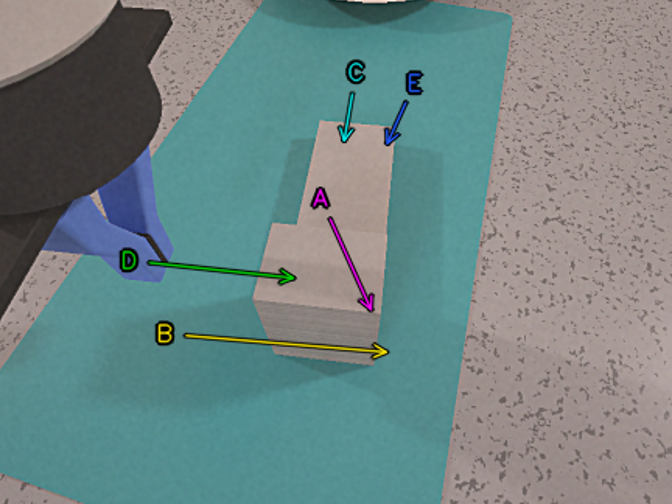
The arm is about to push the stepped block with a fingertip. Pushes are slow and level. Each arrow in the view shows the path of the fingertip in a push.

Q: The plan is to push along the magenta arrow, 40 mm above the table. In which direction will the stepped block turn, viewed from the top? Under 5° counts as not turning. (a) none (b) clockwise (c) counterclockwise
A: a
